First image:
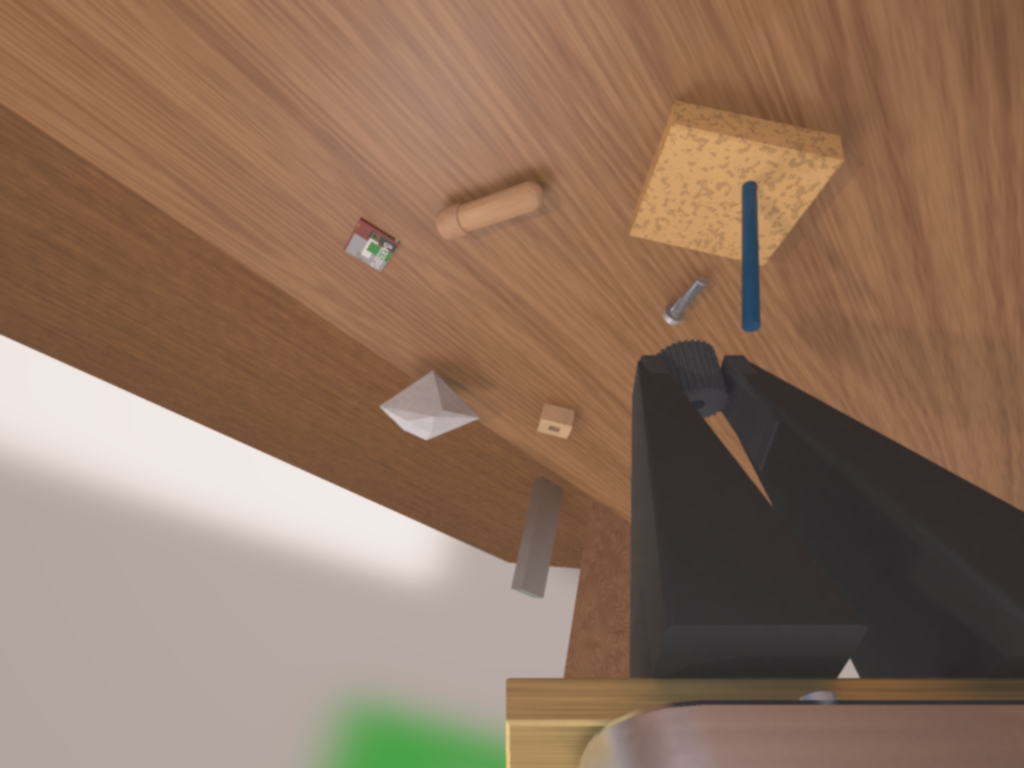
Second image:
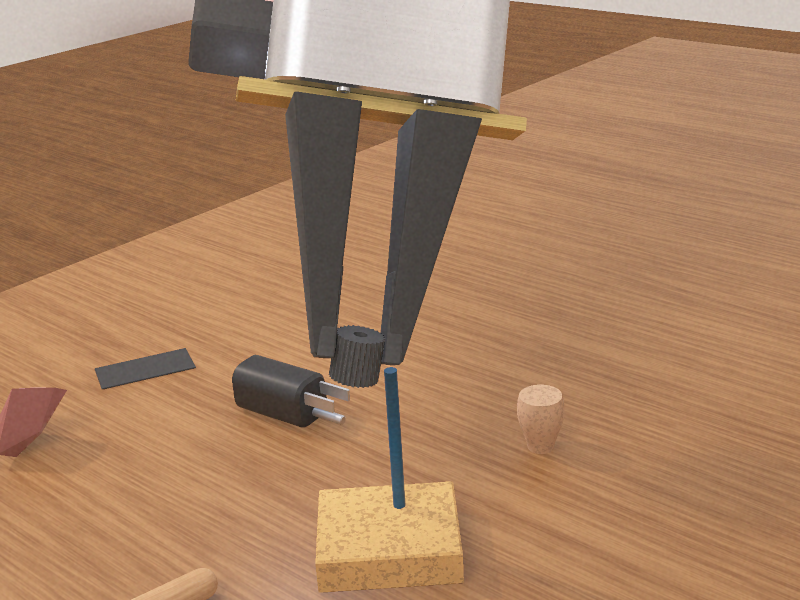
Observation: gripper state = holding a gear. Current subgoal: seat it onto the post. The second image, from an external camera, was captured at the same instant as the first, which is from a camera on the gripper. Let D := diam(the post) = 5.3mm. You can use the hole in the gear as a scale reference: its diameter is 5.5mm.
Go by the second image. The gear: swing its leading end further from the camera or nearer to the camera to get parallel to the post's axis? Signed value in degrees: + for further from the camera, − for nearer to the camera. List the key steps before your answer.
Leading end at (353, 377)
10 mm back along its center line: (357, 353)
If it were straight, that would be at (351, 354)
The difference has a component of 1.3 px further from the camera
At about 1.21 px/mm, that's 1.3 / 1.21 = 1.1 mm
Its rear end leans asin(1.1 / 10) = 6° that way, so its leading end points nearer to the camera
Final answer: 6

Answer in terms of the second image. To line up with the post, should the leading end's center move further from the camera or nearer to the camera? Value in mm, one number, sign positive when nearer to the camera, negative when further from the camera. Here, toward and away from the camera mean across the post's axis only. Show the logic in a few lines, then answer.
The second image: leading end at (353, 377), post at (390, 370)
The first image: leading end at (683, 358), post at (751, 326)
Let g be the gap along the axis, d the offset away from the second image's camera, and s the offset to the right in the second image
s ≈ -14.8 mm
In the second image it looks -1.9 mm out along the axis: 0.88 g + 0.48 d + 0.01 s = -1.9
In the first image it looks 9.1 mm out along the axis: 0.78 g - 0.56 d + 0.27 s = 9.1
Solving: g = 6.1 mm, d = -14.9 mm
Final answer: -14.9

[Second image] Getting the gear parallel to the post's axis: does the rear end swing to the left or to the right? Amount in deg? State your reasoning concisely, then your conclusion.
Leading end at (353, 377)
10 mm back along its center line: (357, 353)
If it were straight, that would be at (351, 354)
The difference has a component of 5.8 px to the right
At about 2.59 px/mm, that's 5.8 / 2.59 = 2.2 mm
Its rear end leans asin(2.2 / 10) = 13° that way, so its leading end points to the left
Final answer: 13° left

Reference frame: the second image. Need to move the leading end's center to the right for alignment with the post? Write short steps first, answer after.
Leading end at (353, 377), post at (390, 370)
Gap along the axis ≈ 6.2 mm
Pushed straight on, it lands at (354, 391)
Its miss has a component of 37.3 px to the left
Scale that way ≈ 2.52 px/mm
Offset = 37.3 / 2.52 = 14.8 mm
Final answer: yes

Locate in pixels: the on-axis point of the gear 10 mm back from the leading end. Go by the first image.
(690, 383)

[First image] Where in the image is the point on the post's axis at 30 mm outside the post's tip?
(752, 412)

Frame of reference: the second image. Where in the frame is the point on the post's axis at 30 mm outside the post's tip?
(385, 303)

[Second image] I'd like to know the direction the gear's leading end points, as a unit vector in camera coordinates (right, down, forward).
[-0.16, 0.94, 0.31]

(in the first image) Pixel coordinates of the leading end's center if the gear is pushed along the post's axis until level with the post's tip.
(684, 343)

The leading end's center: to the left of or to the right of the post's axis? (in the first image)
left

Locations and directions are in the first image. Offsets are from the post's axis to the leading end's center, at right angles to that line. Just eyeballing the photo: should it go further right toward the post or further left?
It should go further right.
